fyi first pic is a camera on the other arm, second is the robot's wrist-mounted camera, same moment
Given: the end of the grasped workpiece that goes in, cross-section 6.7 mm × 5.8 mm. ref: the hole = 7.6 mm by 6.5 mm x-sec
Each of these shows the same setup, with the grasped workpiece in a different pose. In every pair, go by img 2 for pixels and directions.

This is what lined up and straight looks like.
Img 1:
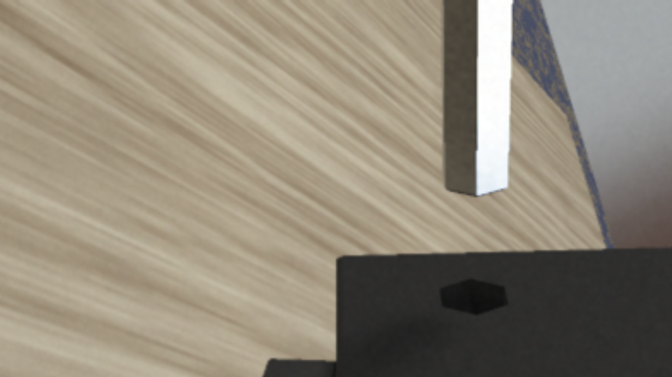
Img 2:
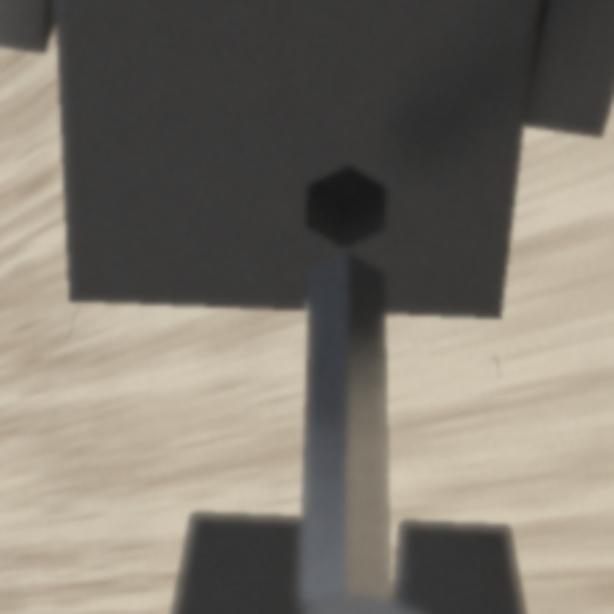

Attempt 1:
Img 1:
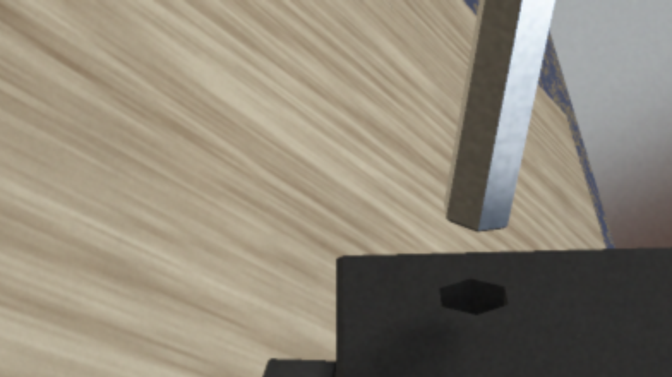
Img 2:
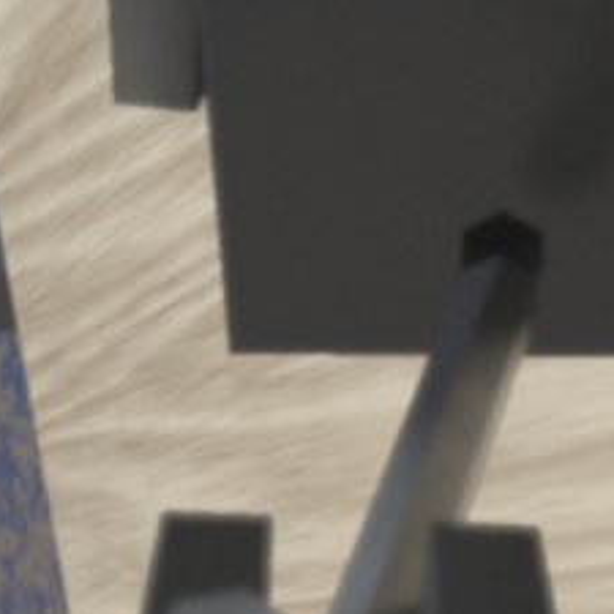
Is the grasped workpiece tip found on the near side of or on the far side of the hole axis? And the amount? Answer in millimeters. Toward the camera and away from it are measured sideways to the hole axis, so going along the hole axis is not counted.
2.4 mm to the near side

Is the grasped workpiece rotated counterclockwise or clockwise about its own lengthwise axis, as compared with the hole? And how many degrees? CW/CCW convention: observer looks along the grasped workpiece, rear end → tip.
0.5 degrees clockwise

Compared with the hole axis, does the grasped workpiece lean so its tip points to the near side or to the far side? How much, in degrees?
0.4 degrees to the near side
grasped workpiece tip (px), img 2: (500, 291)
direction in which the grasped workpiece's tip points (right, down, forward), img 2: [0.27, -0.68, 0.68]
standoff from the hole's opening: 9.5 mm
